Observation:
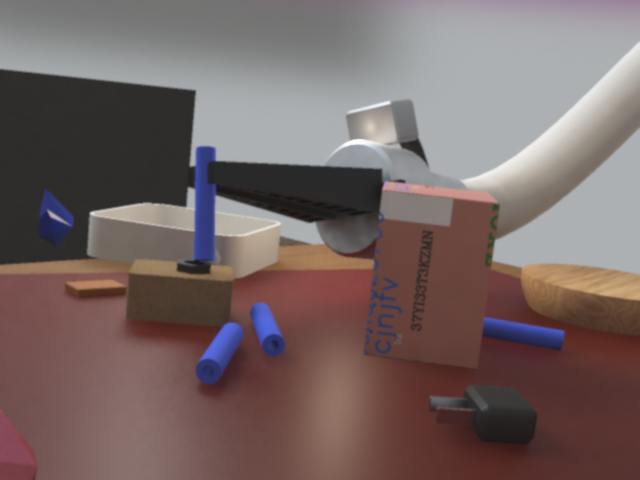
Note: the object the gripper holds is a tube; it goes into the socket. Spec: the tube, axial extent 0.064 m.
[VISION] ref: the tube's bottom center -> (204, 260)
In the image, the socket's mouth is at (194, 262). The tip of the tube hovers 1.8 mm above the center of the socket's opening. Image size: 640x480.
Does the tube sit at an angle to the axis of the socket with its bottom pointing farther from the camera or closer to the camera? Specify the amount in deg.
Closer, 16.1°
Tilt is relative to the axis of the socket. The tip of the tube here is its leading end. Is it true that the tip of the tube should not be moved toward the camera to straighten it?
Yes
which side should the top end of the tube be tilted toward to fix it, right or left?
right
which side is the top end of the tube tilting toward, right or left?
left
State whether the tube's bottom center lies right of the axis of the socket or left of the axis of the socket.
Right
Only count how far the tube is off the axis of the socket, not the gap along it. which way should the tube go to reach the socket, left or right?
left
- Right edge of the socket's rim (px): (204, 263)
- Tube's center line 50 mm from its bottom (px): (205, 172)
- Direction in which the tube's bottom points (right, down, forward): [0.00, 0.99, -0.11]
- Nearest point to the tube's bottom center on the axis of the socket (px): (194, 259)
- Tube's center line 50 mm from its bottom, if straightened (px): (211, 171)
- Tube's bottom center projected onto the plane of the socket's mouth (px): (203, 263)
